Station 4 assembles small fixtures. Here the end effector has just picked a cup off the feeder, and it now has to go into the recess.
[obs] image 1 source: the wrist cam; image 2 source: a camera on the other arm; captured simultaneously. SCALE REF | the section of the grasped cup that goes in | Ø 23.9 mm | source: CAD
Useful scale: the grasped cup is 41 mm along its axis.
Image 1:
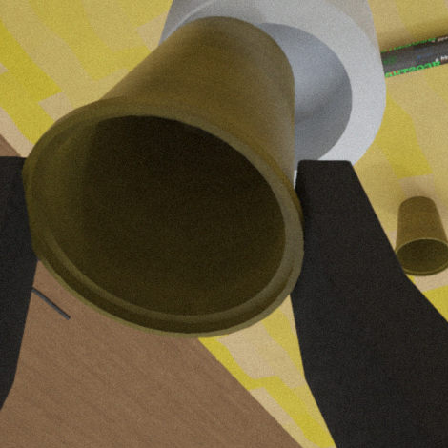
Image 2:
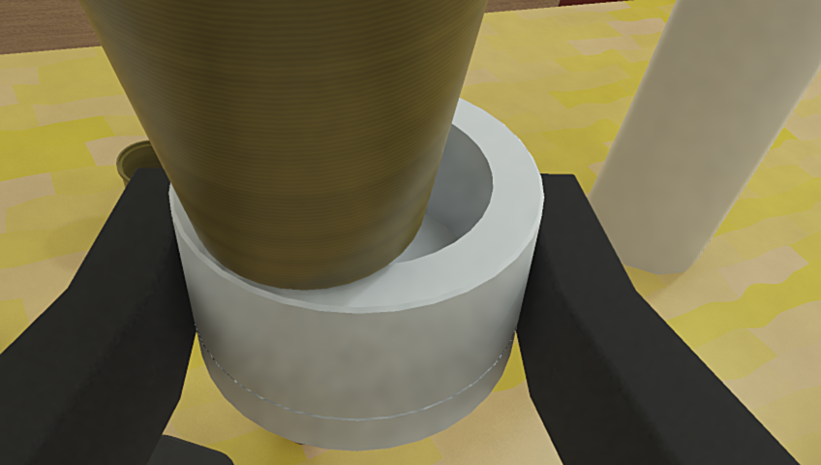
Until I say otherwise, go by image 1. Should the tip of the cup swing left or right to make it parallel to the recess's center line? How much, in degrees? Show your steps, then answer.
Tip at (224, 84)
30 mm back along its center line: (178, 186)
If it were straight, that would be at (208, 190)
The difference has a component of 30.3 px left
At about 7.32 px/mm, that's 30.3 / 7.32 = 4.1 mm
Its rear end leans asin(4.1 / 30) = 8° that way, so its tip points right
So: 8° left
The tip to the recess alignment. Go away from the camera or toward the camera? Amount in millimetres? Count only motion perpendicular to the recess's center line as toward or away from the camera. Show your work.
Image 1: tip at (224, 84), recess at (265, 104)
Image 2: tip at (310, 194), recess at (359, 172)
Let g be the gap along the axis, d the offset away from image 1's camera, and s the offset to the right in image 1
s ≈ -7.4 mm
In image 1 it looks -3.0 mm out along the axis: 0.5 g + 0.87 d + 0.05 s = -3.0
In image 2 it looks -2.4 mm out along the axis: 0.79 g - 0.05 d + 0.61 s = -2.4
Solving: g = 2.4 mm, d = -4.4 mm
So: 4.4 mm away
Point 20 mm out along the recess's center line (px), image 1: (261, 170)
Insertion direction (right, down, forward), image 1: [0.07, -0.63, 0.77]
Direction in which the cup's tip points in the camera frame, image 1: [0.21, -0.61, 0.76]
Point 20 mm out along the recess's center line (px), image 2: (361, 3)
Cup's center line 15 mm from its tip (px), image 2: (300, 77)
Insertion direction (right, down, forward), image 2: [-0.05, 0.74, 0.67]
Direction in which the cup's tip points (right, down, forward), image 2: [-0.05, 0.64, 0.77]
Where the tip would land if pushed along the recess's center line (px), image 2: (311, 212)
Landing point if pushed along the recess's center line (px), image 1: (224, 77)
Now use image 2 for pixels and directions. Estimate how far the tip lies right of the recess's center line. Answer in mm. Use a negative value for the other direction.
-5.3
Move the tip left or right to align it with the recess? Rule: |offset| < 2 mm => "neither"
Right
